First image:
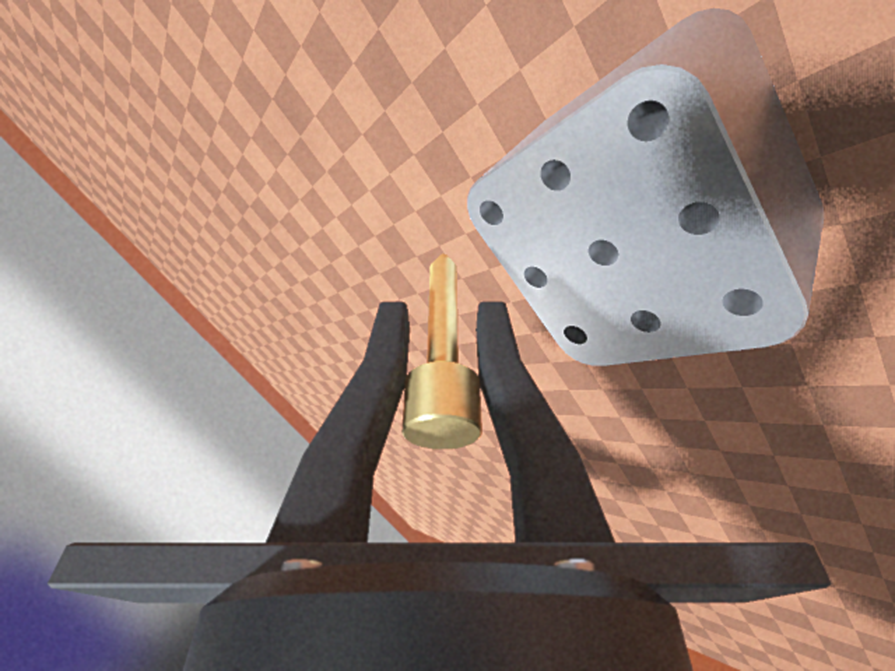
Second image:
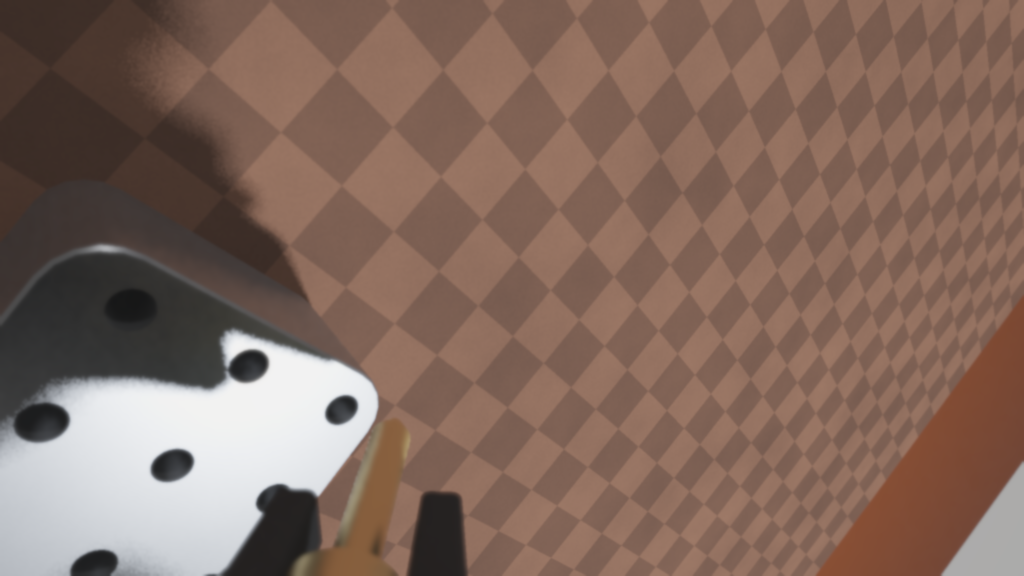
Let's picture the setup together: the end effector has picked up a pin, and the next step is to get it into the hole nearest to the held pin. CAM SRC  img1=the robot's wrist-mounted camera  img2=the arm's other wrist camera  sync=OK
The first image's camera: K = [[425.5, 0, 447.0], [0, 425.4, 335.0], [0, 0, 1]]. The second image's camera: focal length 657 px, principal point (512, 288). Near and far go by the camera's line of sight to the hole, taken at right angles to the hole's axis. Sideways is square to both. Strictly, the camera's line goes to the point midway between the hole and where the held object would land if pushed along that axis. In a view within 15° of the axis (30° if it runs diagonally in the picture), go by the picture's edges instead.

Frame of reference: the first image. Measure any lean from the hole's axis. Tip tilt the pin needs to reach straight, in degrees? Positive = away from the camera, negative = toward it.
-17.9°
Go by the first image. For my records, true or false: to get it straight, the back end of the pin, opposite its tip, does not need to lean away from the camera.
False
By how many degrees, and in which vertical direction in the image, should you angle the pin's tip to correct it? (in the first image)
28.7° down
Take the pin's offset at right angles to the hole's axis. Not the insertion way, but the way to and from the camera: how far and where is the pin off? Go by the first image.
7.8 mm too far from the camera
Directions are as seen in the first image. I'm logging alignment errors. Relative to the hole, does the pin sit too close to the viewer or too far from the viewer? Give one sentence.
It sits too far from the viewer.
